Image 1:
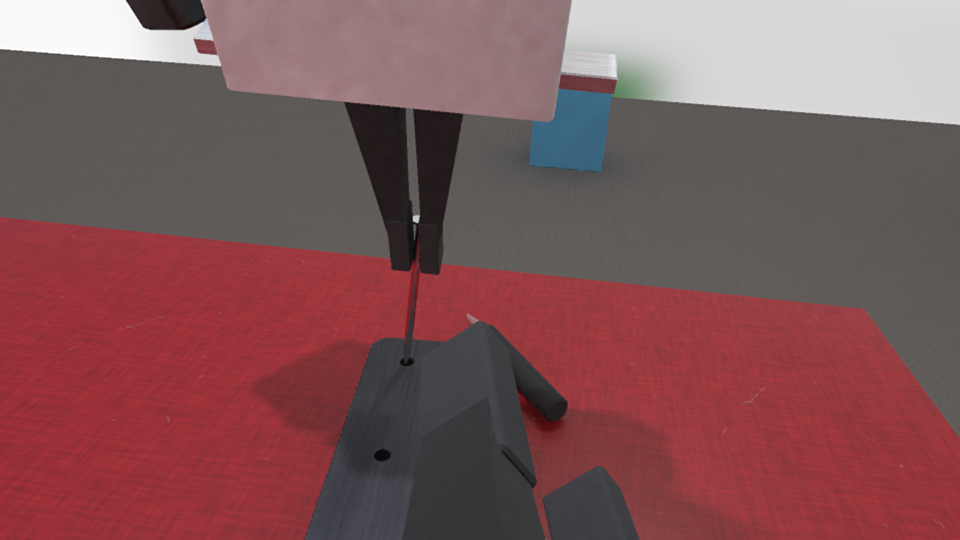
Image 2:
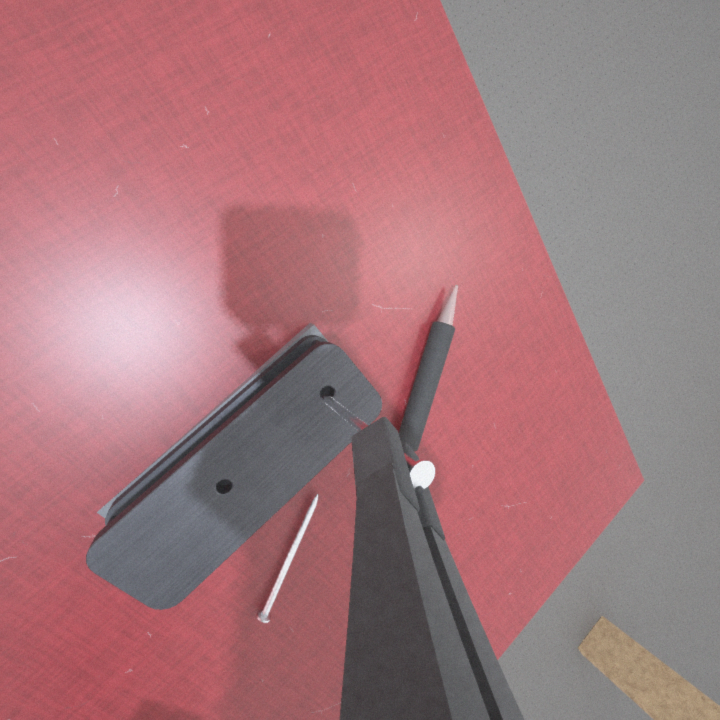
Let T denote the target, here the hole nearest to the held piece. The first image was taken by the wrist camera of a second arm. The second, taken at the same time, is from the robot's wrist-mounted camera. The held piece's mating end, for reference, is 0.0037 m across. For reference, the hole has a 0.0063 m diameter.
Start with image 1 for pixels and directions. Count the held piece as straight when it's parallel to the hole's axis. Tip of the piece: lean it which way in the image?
Right

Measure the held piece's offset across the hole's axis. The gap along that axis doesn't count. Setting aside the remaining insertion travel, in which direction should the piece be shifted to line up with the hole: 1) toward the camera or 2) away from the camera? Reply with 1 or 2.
2

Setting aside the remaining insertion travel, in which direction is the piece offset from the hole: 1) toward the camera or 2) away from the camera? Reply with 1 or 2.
1

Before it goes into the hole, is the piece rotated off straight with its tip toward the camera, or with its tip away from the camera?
It's rotated with its tip toward the camera.

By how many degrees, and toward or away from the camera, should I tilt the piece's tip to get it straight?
3 degrees, away from the camera.

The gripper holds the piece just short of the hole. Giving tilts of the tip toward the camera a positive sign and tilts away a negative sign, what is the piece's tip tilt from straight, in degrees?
+3°
